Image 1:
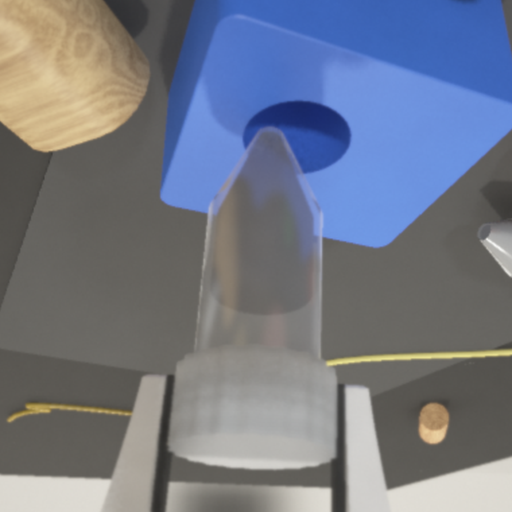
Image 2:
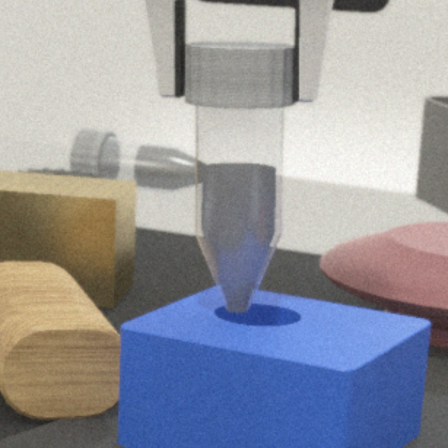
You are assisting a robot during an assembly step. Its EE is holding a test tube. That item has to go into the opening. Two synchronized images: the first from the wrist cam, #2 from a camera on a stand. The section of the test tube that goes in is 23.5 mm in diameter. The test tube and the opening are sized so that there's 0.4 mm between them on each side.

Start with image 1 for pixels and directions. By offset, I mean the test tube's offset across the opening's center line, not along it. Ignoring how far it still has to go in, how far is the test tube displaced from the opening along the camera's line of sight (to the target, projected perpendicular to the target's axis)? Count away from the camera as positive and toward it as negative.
-1.9 mm
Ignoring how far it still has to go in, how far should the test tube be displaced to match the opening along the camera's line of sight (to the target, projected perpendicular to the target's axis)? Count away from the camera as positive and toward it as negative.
+1.9 mm
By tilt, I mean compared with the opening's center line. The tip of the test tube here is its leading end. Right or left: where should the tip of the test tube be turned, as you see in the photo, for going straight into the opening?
left
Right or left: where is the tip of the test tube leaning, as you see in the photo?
right
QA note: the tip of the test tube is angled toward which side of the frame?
Right
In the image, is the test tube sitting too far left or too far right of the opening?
Left
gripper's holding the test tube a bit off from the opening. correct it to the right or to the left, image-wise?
to the right
